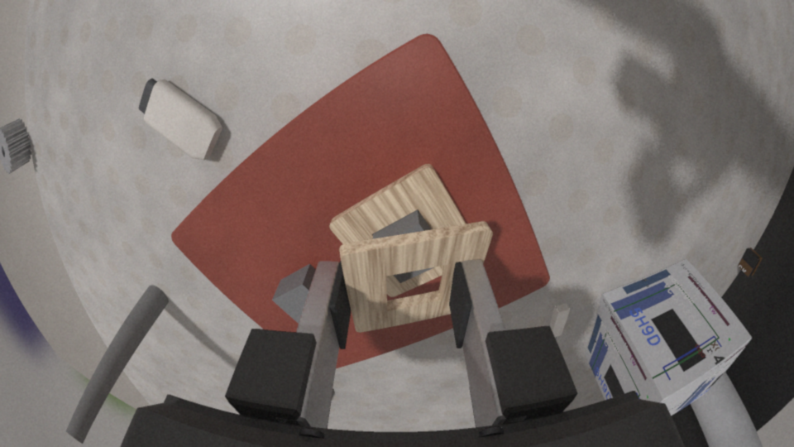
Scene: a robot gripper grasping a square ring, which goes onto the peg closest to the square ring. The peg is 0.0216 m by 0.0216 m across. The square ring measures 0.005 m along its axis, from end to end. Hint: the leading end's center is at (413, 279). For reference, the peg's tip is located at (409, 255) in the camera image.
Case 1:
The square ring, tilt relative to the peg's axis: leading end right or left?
Left
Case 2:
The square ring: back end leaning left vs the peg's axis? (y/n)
No
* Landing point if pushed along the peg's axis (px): (412, 260)
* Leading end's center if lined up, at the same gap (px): (410, 274)
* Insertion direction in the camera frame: [0.00, -0.51, 0.86]
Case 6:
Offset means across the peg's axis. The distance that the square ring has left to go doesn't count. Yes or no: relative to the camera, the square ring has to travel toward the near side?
Yes
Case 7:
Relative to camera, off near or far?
Far
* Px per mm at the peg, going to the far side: 2.0
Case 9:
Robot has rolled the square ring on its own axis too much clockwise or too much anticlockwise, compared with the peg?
clockwise
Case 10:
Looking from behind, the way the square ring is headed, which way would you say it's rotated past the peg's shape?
Clockwise.
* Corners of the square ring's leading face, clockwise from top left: (338, 243), (488, 219), (463, 301), (354, 323)
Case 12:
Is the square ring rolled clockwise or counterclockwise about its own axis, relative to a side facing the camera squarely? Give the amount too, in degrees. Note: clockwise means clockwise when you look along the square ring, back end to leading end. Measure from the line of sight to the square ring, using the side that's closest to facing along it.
14 degrees clockwise
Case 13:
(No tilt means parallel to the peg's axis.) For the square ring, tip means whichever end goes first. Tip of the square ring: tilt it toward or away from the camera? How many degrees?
Away, 13°
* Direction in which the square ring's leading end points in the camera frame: [-0.23, -0.66, 0.72]
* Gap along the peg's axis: 11.6 mm
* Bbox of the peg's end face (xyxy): [371, 223, 445, 283]
